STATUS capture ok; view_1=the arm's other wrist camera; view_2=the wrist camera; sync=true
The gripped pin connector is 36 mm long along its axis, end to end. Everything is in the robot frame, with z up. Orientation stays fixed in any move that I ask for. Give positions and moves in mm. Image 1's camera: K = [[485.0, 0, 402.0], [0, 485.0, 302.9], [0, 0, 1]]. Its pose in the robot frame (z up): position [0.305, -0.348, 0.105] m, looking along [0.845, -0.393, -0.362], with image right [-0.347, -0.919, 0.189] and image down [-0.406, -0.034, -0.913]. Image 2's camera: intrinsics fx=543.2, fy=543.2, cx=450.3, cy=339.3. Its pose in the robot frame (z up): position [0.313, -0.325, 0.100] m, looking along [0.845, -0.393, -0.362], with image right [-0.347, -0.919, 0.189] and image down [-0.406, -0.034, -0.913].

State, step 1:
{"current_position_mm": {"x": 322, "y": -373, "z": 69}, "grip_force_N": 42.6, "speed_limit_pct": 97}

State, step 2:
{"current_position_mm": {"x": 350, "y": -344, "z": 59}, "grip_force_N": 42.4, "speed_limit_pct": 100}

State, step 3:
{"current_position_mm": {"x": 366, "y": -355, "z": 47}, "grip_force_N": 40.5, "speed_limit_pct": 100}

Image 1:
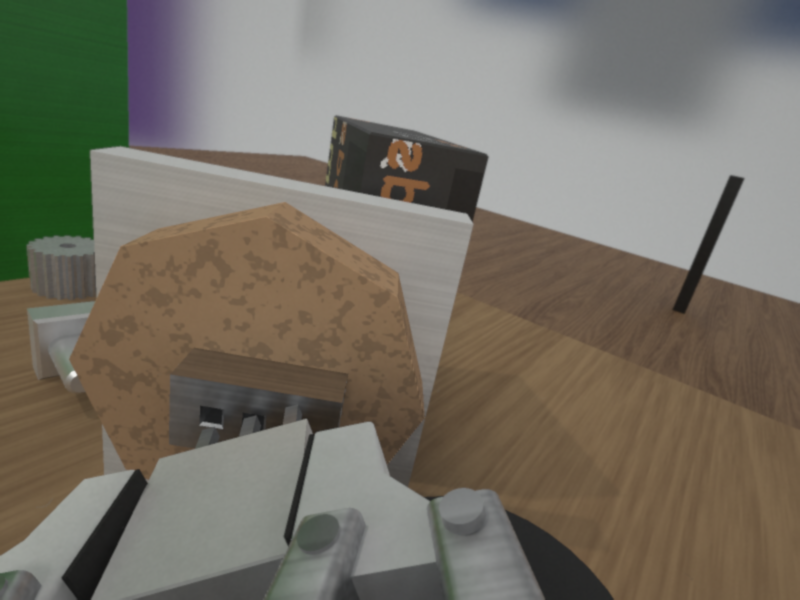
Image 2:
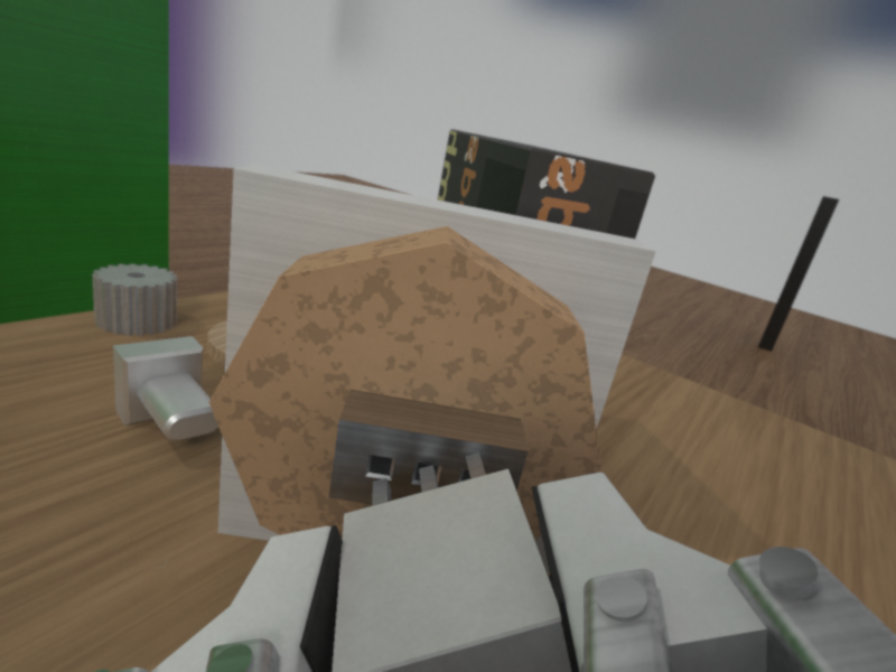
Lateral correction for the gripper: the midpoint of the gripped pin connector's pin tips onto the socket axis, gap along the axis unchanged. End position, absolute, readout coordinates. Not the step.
{"x": 366, "y": -355, "z": 46}
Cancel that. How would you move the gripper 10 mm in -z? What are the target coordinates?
{"x": 366, "y": -355, "z": 37}
